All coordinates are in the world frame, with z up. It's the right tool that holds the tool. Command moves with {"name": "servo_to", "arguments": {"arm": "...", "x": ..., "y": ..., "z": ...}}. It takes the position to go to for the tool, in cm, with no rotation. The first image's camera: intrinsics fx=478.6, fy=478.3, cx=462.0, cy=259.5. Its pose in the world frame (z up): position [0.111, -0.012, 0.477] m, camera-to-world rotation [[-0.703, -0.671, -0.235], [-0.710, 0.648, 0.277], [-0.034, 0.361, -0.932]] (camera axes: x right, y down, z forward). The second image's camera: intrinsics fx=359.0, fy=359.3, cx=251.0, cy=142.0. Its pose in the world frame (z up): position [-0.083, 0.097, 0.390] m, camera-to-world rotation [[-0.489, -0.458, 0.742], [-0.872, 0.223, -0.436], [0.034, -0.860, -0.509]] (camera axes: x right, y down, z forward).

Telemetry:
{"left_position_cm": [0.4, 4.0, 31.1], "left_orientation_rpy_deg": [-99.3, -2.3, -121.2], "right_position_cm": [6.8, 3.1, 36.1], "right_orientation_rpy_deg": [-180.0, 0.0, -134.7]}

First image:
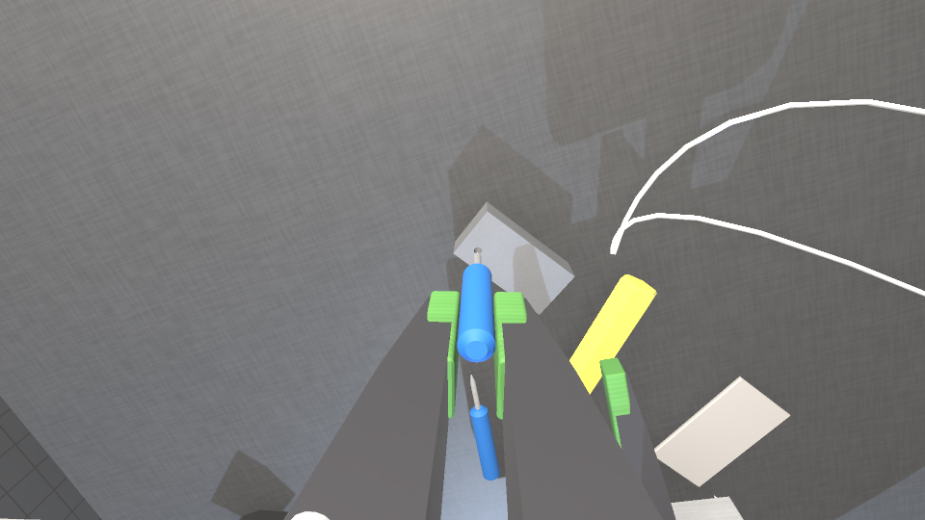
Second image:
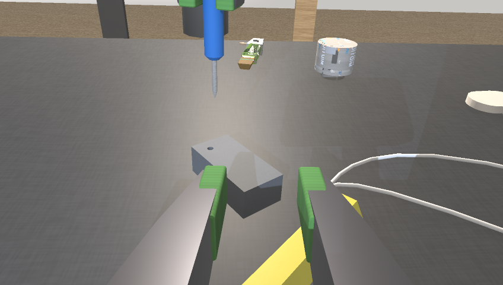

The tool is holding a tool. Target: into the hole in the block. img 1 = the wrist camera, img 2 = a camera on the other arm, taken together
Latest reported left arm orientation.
[-99.3, -2.3, -121.2]
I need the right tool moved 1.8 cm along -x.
{"name": "servo_to", "arguments": {"arm": "right", "x": 5.0, "y": 3.1, "z": 36.1}}
